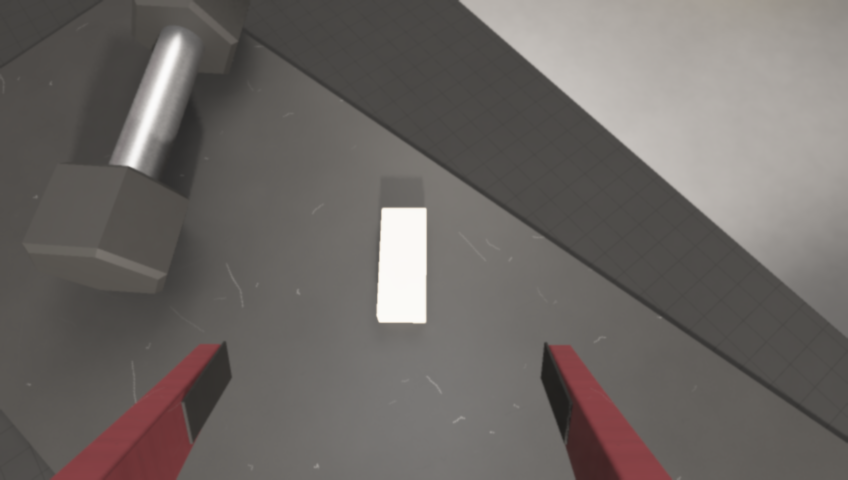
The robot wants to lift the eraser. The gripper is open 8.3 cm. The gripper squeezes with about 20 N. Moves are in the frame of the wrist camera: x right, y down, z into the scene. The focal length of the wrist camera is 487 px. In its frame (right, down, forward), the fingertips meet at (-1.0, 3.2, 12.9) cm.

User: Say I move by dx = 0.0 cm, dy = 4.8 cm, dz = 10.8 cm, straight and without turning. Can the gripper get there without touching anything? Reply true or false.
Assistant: false

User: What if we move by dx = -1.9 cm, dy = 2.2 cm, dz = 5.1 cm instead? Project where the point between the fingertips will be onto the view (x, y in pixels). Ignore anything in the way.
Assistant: (345, 386)

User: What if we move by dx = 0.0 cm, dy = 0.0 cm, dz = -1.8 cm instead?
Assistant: (379, 379)

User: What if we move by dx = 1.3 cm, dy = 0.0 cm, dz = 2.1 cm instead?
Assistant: (433, 342)

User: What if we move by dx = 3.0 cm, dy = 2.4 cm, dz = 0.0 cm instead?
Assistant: (497, 451)
